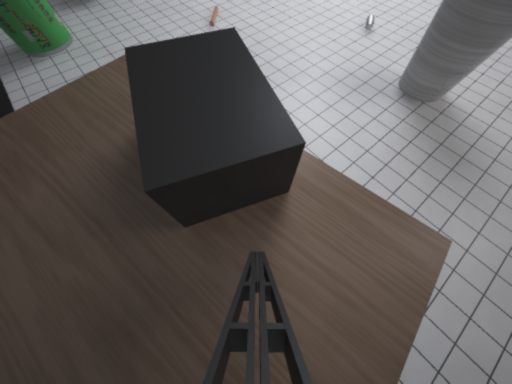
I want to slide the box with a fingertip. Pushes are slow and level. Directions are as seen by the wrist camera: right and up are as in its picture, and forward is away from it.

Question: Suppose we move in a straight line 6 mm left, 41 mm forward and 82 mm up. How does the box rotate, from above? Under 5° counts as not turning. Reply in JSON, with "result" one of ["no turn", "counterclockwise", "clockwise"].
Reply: {"result": "counterclockwise"}

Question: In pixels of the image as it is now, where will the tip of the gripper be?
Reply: (249, 136)

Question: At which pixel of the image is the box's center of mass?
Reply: (210, 123)

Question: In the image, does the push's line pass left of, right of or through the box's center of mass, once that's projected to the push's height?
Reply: Right of it

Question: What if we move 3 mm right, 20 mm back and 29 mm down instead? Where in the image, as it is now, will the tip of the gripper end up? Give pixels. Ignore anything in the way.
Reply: (264, 331)

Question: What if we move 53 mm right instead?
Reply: (349, 256)

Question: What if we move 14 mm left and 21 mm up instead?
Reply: (233, 220)
